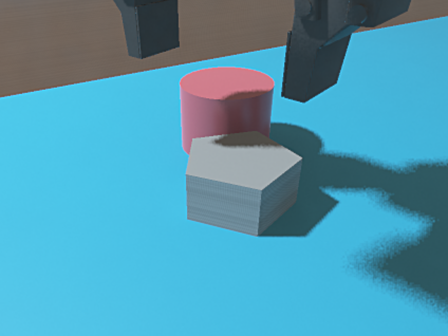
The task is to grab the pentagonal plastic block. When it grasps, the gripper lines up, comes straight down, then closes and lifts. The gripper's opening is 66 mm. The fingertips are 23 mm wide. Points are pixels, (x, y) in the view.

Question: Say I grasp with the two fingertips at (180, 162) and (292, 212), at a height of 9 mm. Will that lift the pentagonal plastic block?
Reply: Yes.
